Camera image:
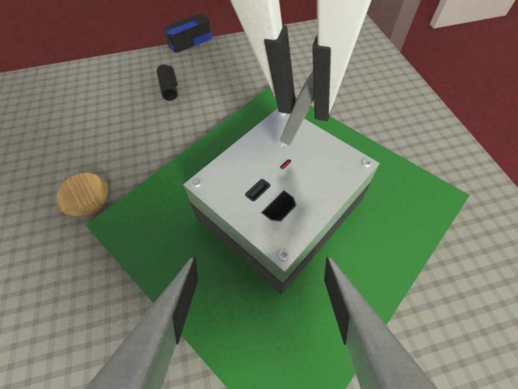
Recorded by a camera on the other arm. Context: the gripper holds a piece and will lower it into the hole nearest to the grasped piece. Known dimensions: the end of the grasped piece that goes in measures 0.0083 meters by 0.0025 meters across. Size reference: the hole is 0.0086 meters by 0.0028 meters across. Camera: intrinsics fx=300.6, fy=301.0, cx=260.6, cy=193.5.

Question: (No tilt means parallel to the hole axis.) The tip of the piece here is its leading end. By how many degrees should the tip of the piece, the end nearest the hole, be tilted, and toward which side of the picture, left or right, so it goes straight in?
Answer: 12° to the right

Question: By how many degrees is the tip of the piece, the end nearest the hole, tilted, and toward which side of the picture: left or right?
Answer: 12° to the left

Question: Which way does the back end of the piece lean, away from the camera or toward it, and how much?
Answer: Toward the camera, 9 degrees.

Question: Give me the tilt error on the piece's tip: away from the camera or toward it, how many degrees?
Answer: Away from the camera, 9°

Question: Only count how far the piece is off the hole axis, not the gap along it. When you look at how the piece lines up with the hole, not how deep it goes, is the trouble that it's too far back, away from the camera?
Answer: Yes

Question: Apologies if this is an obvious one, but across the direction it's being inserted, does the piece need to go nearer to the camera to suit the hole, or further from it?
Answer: nearer

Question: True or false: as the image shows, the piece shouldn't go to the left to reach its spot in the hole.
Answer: True

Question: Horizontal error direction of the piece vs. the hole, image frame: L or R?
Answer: L

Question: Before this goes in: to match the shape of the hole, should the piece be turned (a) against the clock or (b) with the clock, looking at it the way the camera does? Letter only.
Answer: b

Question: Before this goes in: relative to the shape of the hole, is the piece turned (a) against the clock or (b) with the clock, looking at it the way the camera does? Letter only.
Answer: a
